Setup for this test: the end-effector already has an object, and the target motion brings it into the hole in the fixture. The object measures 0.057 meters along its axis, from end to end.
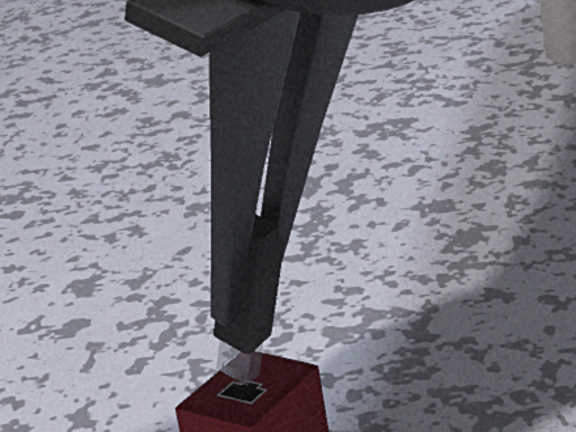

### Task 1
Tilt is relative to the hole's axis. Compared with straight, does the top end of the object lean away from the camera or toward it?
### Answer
toward
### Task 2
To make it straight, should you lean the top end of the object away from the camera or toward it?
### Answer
away
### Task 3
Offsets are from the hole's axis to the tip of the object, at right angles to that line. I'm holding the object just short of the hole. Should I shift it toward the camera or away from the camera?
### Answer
I should shift it toward the camera.
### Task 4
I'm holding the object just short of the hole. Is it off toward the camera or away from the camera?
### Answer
It's off away from the camera.
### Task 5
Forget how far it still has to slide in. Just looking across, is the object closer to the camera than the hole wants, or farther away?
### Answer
farther away
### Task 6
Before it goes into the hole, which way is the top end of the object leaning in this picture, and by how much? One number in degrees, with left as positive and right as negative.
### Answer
-13°
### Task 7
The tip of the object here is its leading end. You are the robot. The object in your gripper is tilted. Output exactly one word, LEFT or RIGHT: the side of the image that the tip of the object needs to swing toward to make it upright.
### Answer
RIGHT
